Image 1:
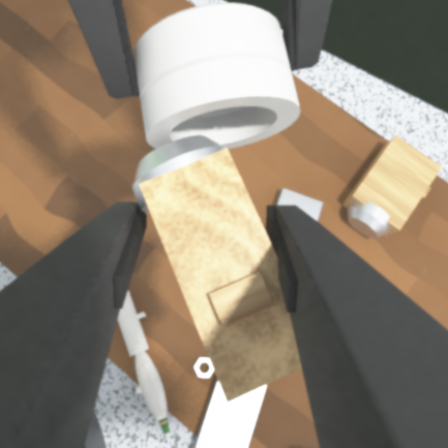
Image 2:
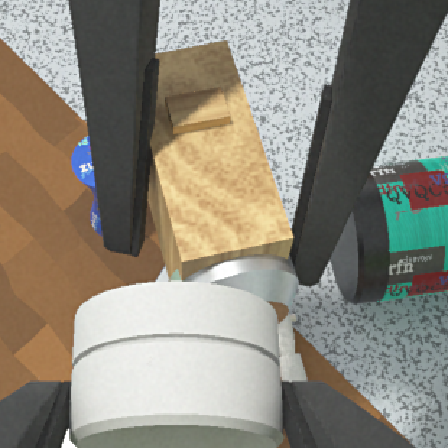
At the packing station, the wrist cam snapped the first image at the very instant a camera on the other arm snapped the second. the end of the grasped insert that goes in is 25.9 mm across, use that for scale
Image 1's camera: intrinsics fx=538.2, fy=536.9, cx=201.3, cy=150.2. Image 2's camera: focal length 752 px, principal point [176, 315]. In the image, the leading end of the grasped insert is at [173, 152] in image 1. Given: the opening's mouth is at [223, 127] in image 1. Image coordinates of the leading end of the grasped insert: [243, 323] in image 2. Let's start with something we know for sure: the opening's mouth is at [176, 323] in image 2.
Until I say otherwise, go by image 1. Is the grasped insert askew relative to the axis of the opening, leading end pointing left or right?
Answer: left
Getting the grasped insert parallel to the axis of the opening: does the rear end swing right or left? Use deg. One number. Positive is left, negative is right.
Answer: 13
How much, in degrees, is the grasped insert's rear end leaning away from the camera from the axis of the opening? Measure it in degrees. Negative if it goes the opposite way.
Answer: 2
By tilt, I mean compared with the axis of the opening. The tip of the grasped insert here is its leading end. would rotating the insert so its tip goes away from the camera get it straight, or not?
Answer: yes
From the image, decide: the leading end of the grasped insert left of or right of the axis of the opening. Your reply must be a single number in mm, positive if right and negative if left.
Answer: -13.5
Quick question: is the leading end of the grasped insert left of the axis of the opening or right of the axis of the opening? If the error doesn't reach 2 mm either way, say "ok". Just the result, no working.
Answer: left
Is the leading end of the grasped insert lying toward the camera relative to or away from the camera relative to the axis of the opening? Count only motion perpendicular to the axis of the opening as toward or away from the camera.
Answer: away
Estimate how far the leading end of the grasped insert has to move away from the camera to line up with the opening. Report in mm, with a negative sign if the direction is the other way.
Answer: -5.4
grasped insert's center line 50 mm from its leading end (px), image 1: [254, 343]
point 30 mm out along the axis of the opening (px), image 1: [247, 248]
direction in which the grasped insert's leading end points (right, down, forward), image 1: [-0.39, -0.89, 0.25]
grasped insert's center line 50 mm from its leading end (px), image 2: [184, 122]
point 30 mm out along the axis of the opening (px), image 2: [176, 186]
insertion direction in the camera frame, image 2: [0.00, 0.93, -0.37]
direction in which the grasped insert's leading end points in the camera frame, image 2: [0.23, 0.90, -0.38]
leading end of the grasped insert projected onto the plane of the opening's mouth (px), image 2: [243, 334]
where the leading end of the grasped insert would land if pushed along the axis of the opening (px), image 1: [171, 143]
